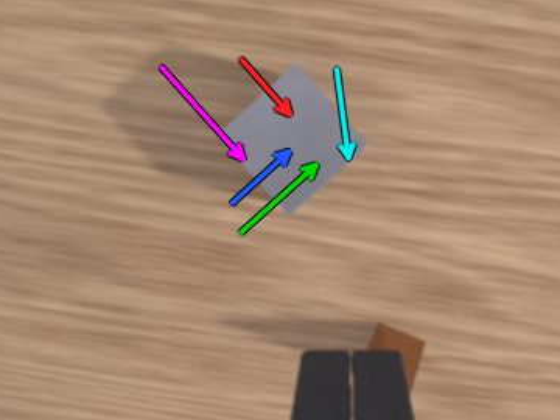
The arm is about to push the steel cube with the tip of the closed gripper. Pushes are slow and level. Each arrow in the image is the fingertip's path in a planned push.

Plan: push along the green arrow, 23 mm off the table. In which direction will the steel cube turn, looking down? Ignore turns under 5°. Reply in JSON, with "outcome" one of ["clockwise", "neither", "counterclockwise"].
{"outcome": "counterclockwise"}
